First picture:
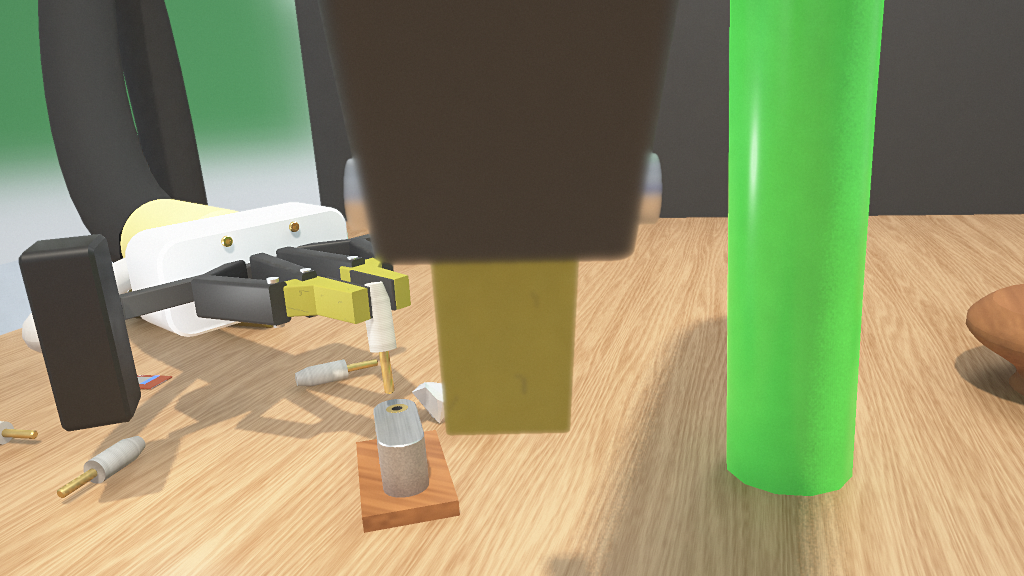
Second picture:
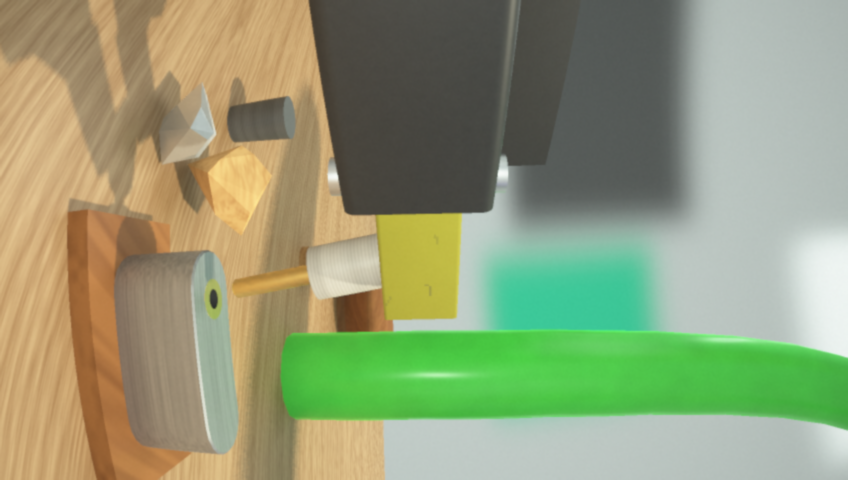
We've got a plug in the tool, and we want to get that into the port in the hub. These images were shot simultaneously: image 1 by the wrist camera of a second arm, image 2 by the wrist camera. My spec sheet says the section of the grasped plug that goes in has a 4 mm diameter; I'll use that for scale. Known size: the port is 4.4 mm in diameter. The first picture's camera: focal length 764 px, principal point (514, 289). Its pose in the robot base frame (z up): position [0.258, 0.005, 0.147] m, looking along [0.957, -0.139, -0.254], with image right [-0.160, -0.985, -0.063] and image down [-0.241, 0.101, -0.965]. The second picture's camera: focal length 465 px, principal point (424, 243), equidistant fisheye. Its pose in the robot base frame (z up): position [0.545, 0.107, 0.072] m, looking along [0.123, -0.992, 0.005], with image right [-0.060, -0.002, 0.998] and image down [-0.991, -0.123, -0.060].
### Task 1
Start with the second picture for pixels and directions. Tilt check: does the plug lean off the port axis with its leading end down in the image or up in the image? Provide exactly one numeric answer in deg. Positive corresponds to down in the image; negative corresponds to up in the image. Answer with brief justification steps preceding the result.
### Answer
Leading end at (234, 289)
20 mm back along its center line: (324, 271)
If it were straight, that would be at (327, 284)
The difference has a component of 13.6 px up in the image
At about 5.04 px/mm, that's 13.6 / 5.04 = 2.7 mm
Its tail end leans asin(2.7 / 20) = 8° that way, so its leading end points down in the image
So: +8
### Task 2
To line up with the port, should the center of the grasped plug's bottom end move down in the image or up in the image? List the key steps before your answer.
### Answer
Leading end at (234, 289), port at (213, 299)
Gap along the axis ≈ 6.2 mm
Pushed straight in, it lands at (208, 290)
Its miss has a component of 9.2 px up in the image
Scale that way ≈ 4.68 px/mm
Offset = 9.2 / 4.68 = 2.0 mm
So: Down
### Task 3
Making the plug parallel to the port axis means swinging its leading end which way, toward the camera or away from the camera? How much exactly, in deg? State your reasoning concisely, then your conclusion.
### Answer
If it were straight, the plug would be seen about 67° from end-on
It's seen about 65° from end-on
Its tail end leans 67 - 65 = 2° toward the camera, so its leading end points away from the camera
So: Toward, 2 degrees
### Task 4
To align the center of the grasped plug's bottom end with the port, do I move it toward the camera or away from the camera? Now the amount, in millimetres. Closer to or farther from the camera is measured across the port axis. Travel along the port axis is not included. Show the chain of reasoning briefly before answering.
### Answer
The second picture: leading end at (234, 289), port at (213, 299)
The first picture: leading end at (389, 392), port at (397, 408)
Let g be the gap along the axis, d the offset away from the second picture's camera, and s the offset downward in the second picture
s ≈ -2.0 mm
In the second picture it looks 4.6 mm out along the axis: 0.9 g + 0.44 d = 4.6
In the first picture it looks -2.1 mm across the axis (right is positive): 1.0 d = -2.1
Solving: g = 6.1 mm, d = -2.1 mm
So: Away, 2.1 mm
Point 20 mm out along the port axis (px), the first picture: (391, 361)
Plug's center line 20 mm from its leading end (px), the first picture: (382, 344)
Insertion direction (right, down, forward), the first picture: [0.06, 0.97, 0.25]
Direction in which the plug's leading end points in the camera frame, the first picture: [0.12, 0.98, 0.13]
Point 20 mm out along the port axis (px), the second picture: (300, 295)
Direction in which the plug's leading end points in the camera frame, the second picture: [-0.98, 0.20, 0.02]
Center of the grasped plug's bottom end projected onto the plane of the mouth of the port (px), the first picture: (391, 407)
